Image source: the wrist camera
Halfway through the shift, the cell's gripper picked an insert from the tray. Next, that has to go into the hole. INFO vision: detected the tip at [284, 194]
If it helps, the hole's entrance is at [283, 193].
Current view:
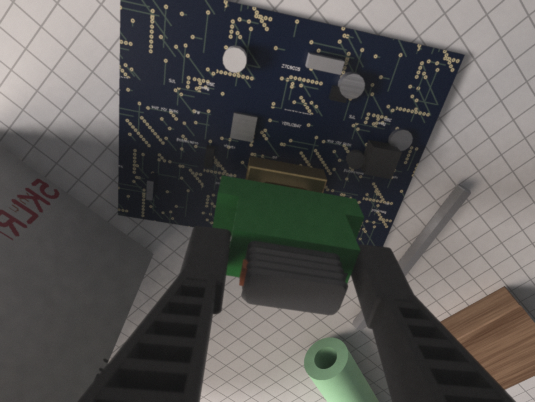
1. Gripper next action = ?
It's lined up and straight, so slide it straight in.

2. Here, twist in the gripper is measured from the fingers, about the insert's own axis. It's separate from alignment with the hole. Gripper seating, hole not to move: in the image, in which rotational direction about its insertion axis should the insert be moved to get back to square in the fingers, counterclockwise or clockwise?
Counterclockwise

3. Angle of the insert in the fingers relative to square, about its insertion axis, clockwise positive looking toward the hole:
+3°
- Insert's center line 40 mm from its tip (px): [292, 276]
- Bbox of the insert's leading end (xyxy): [259, 184, 308, 204]
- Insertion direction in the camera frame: [-0.01, -0.48, 0.88]
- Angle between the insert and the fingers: 0 degrees
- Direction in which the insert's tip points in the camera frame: [-0.01, -0.48, 0.87]
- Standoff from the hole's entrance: 0.8 mm
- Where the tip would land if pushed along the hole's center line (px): [284, 193]
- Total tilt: 0 degrees
